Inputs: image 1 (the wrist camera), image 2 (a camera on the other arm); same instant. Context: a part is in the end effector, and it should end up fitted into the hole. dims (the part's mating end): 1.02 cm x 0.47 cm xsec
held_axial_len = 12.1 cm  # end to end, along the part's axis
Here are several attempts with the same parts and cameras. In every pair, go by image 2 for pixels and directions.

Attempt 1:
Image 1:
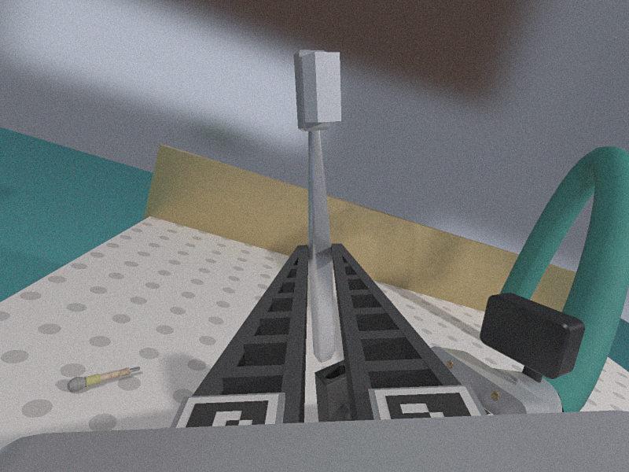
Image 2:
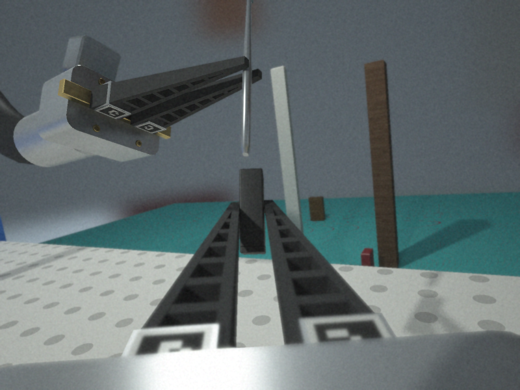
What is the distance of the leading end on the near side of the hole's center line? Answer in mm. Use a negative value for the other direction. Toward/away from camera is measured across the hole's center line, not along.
-7.3
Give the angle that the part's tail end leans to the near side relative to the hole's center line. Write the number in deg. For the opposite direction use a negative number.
3
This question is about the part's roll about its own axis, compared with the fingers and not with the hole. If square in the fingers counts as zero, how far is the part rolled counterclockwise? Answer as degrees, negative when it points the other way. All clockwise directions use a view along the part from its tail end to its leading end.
28

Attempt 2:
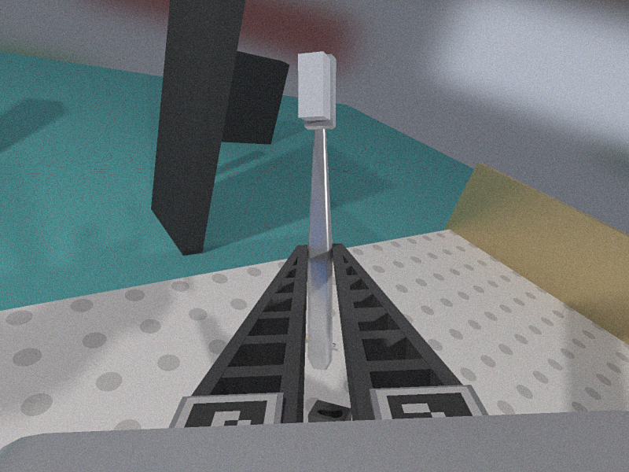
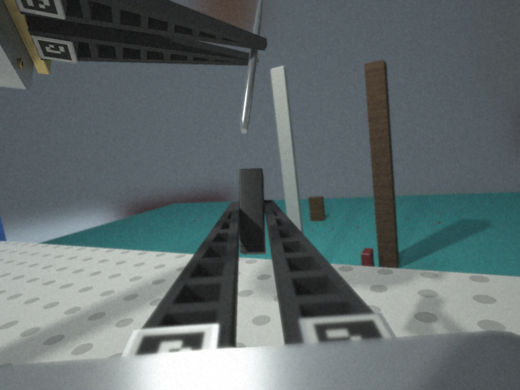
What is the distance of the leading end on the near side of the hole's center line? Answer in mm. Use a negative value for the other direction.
-2.5
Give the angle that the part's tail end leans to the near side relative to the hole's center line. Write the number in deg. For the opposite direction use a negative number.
-1
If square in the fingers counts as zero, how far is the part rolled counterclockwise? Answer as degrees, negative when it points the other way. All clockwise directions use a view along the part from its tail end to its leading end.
-17

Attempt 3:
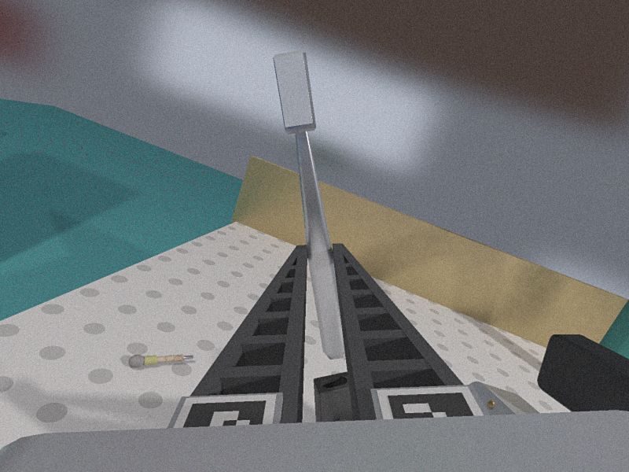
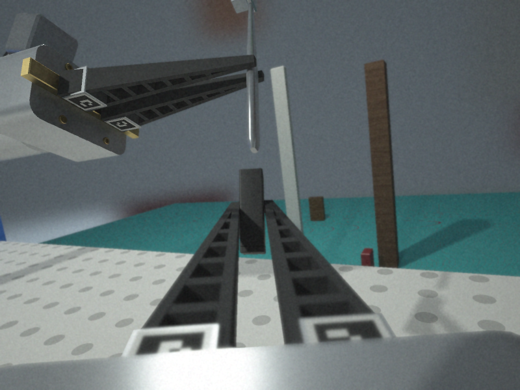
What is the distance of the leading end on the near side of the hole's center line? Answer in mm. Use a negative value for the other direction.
1.6
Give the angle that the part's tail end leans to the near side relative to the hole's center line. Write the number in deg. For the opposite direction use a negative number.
-6
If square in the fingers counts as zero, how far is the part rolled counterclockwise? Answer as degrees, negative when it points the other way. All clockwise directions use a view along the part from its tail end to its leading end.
0

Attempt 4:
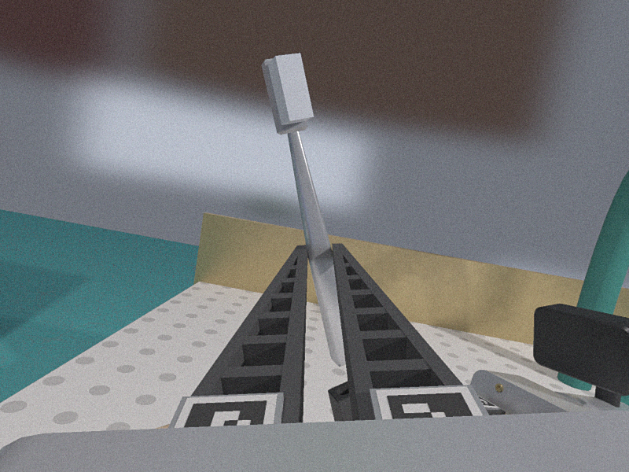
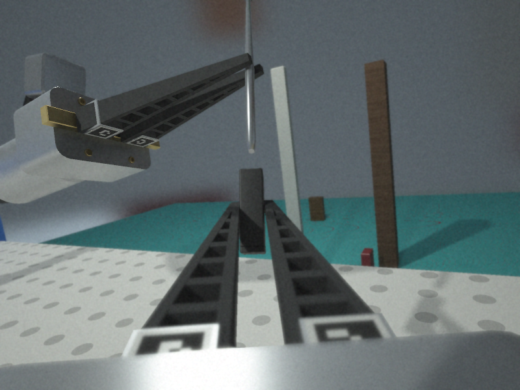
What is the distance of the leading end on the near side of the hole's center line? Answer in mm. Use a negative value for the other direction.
-0.1
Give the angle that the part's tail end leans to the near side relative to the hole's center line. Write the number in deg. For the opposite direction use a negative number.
-1
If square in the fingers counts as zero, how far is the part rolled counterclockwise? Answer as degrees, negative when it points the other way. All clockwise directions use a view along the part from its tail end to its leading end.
23

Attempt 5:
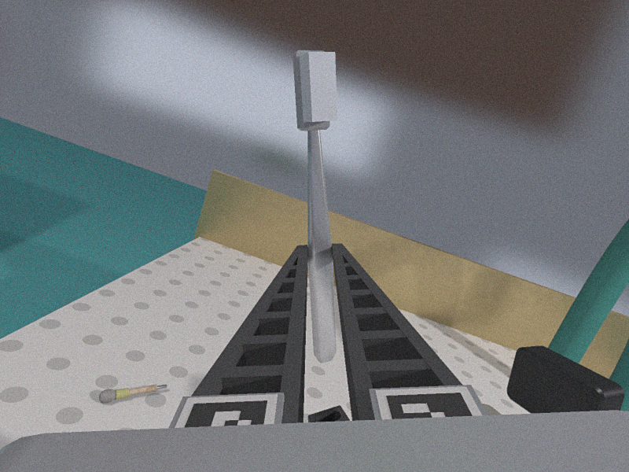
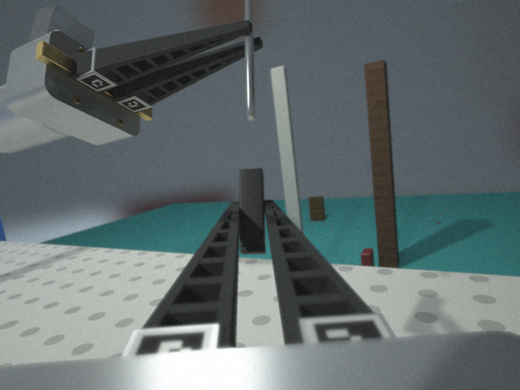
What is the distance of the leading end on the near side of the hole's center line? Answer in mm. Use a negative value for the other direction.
0.0
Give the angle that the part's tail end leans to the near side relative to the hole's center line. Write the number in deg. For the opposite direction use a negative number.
0
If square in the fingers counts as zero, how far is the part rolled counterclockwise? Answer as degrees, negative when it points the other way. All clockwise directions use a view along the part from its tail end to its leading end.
21
